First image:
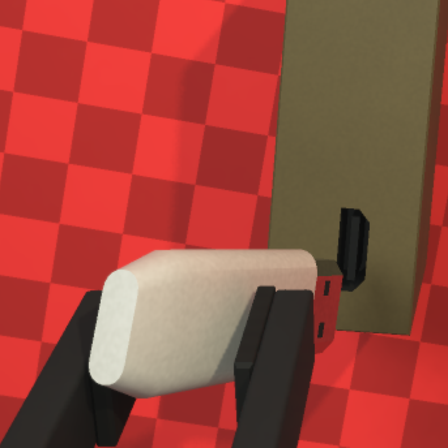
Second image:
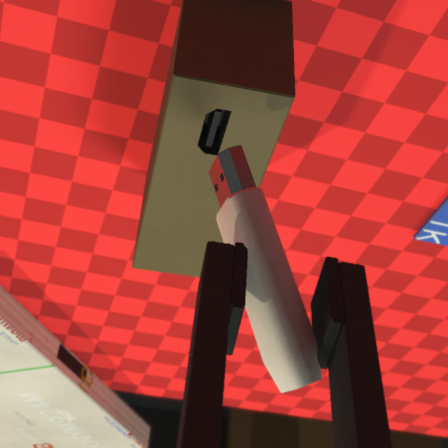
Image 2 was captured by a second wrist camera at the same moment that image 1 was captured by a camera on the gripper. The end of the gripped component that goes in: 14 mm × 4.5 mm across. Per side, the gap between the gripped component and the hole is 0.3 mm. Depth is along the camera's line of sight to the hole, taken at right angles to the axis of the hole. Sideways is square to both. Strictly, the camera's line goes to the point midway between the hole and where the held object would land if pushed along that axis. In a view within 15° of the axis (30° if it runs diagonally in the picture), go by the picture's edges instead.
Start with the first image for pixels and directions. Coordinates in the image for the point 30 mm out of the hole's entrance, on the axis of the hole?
[317, 330]
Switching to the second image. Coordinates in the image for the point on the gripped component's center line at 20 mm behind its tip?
[256, 255]
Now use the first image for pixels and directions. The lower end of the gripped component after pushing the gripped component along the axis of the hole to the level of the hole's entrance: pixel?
[339, 276]
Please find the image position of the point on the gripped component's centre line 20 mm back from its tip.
[246, 313]
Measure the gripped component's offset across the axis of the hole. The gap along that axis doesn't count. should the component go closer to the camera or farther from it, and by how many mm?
closer to the camera, 5.1 mm
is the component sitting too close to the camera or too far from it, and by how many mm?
too far from the camera, 5.1 mm
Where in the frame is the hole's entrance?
[352, 250]
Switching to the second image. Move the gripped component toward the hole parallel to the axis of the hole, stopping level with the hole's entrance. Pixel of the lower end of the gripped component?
[225, 118]
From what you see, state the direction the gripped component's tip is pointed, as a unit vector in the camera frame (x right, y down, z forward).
[-0.33, -0.88, 0.33]
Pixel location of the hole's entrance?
[213, 132]
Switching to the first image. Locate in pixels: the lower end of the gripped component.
[327, 305]
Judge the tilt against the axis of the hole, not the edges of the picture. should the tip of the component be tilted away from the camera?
no
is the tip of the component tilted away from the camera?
yes
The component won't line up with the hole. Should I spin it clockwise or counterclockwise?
Spin it 3.3° clockwise.
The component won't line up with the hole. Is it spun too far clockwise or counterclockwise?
It's spun 3.3° too far counterclockwise.
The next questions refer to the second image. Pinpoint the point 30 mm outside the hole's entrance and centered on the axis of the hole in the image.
[203, 251]
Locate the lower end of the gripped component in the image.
[223, 160]
